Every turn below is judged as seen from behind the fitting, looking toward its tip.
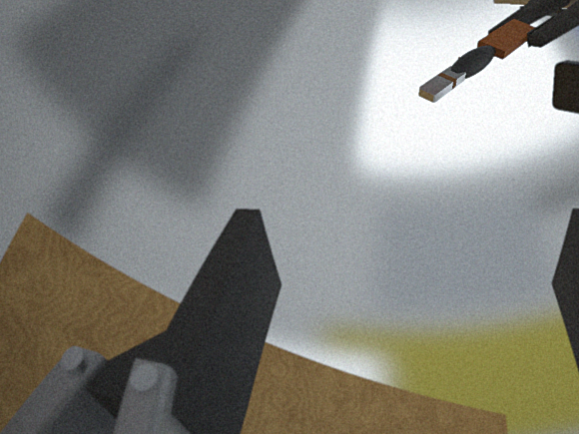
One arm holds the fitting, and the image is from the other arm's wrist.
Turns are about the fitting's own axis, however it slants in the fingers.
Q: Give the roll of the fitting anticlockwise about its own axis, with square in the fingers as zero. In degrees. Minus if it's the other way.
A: +17
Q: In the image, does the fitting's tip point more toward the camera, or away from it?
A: toward
